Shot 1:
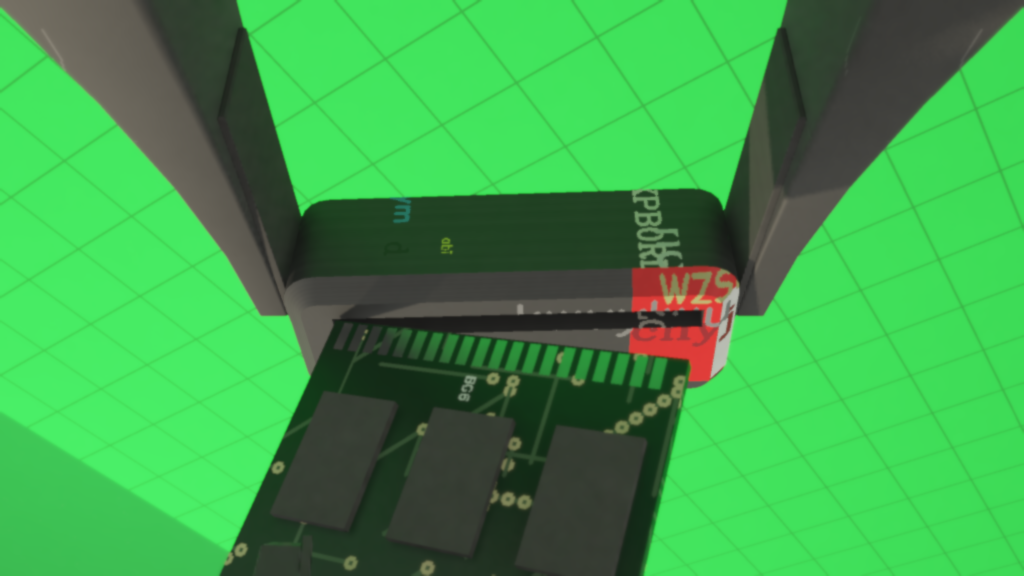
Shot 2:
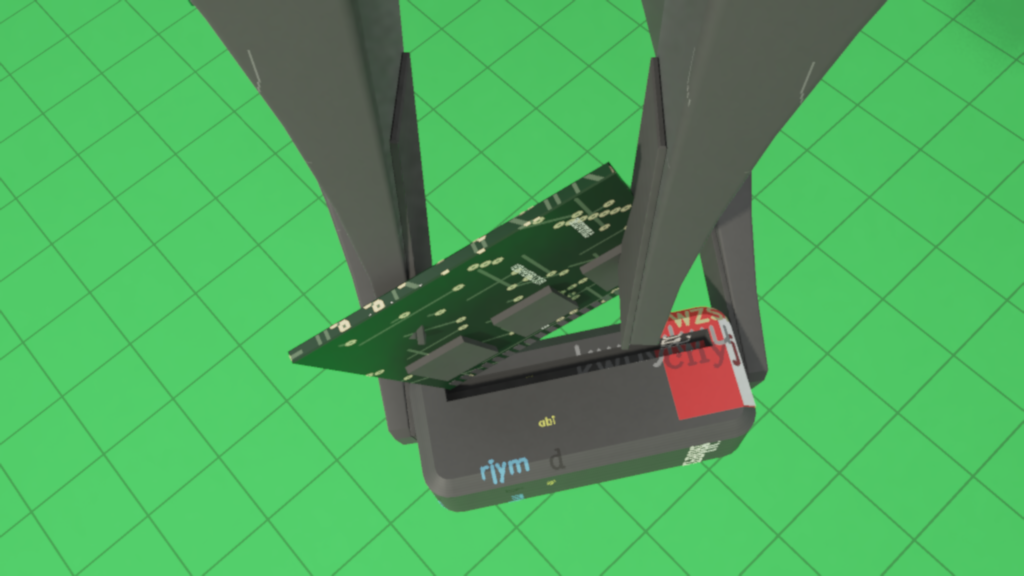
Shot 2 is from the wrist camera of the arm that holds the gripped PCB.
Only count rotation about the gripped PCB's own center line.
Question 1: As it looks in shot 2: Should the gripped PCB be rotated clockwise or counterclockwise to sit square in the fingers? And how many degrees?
clockwise, 28°
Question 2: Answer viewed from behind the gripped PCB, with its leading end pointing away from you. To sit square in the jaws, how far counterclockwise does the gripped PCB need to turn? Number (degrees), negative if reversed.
-28
